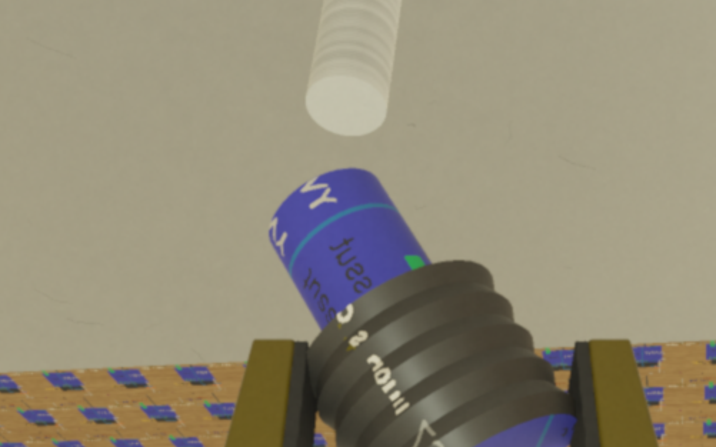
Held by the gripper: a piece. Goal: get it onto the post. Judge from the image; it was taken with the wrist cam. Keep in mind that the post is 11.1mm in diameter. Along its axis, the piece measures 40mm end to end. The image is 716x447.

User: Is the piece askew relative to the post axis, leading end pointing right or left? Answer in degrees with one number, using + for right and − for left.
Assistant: -33
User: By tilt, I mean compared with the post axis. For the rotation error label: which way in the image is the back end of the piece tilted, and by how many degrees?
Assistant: Right, 33°
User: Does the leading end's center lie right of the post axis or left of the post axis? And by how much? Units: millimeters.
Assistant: Left, 1 mm
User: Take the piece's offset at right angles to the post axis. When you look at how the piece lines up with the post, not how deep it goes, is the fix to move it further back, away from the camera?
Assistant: Yes
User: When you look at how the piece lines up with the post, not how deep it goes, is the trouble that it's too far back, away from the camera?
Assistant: No
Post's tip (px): [346, 106]
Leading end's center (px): [325, 212]
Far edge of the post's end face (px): [341, 134]
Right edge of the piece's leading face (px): [379, 196]
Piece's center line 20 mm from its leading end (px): [401, 338]
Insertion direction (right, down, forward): [0.07, -0.88, 0.47]
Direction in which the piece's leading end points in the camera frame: [-0.48, -0.81, 0.34]
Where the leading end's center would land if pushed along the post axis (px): [345, 84]
